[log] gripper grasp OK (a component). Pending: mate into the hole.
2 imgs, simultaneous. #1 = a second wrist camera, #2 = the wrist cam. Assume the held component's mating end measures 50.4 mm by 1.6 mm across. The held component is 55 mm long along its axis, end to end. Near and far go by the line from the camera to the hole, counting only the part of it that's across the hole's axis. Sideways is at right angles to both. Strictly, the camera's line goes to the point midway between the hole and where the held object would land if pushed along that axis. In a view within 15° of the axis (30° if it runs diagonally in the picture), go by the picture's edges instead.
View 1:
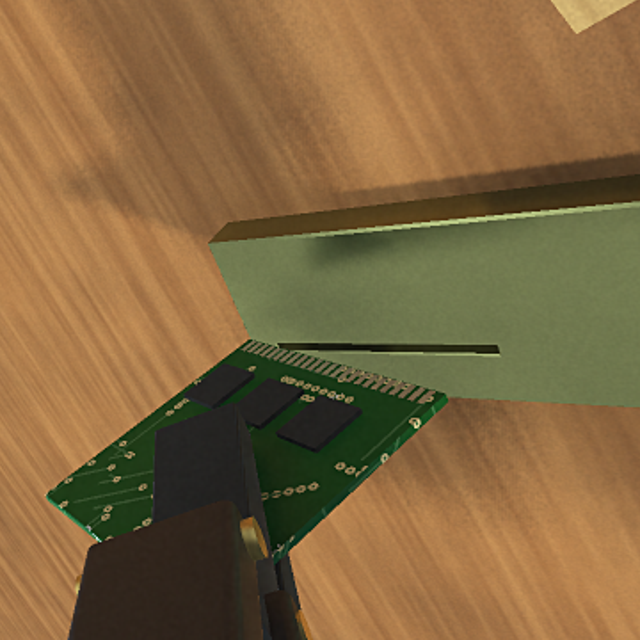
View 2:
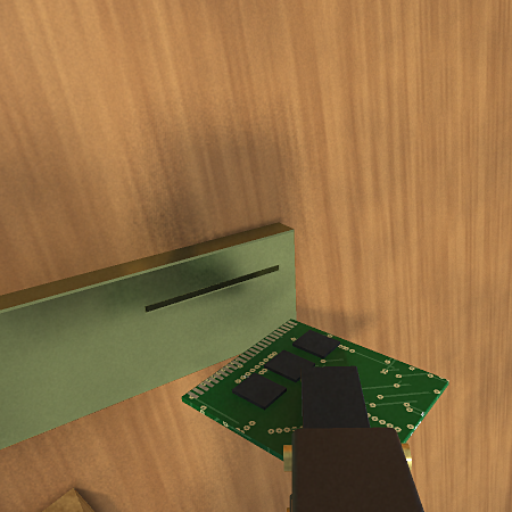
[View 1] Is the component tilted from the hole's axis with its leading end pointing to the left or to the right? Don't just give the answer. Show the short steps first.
Leading end at [336, 365]
30 mm back along its center line: [222, 459]
If it were straight, that would be at [264, 476]
The difference has a component of 45.7 px to the left
At about 6.1 px/mm, that's 45.7 / 6.1 = 7.5 mm
Its tail end leans asin(7.5 / 30) = 14° that way, so its leading end points to the right
Final answer: Right
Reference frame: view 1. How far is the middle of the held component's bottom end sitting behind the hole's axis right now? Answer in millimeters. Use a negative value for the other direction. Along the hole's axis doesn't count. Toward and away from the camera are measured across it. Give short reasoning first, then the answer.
View 1: leading end at [336, 365], hole at [376, 348]
View 2: leading end at [242, 355], hole at [217, 287]
Let g be the gap along the axis, d the offset away from view 1's camera, and s the offset to the right in view 1
s ≈ -5.0 mm
In view 1 it looks 6.7 mm out along the axis: 0.71 g + 0.71 d + 0.01 s = 6.7
In view 2 it looks 12.4 mm across the axis (down is positive): -1.0 d + 0.09 s = 12.4
Solving: g = 22.4 mm, d = -12.8 mm
Final answer: -12.8
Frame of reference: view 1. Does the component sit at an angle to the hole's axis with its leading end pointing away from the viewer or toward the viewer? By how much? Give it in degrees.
10° toward
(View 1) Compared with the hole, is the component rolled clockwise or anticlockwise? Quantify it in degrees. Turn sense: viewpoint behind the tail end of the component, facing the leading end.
0°
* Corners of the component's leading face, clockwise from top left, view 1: [251, 339], [443, 392], [446, 400], [254, 345]
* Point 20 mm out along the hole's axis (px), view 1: [340, 408]
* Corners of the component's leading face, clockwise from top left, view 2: [182, 395], [289, 319], [289, 323], [182, 400]
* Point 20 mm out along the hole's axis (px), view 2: [249, 310]
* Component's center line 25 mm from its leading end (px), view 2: [309, 387]
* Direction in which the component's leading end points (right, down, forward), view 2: [-0.78, -0.23, 0.58]
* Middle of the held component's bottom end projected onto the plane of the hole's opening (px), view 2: [207, 325]
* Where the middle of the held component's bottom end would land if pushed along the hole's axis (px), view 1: [379, 298]
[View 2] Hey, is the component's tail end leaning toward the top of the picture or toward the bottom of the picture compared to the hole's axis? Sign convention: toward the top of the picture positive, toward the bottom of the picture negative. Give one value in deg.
12
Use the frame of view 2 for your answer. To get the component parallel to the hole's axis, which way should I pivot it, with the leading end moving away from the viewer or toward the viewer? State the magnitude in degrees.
13° away
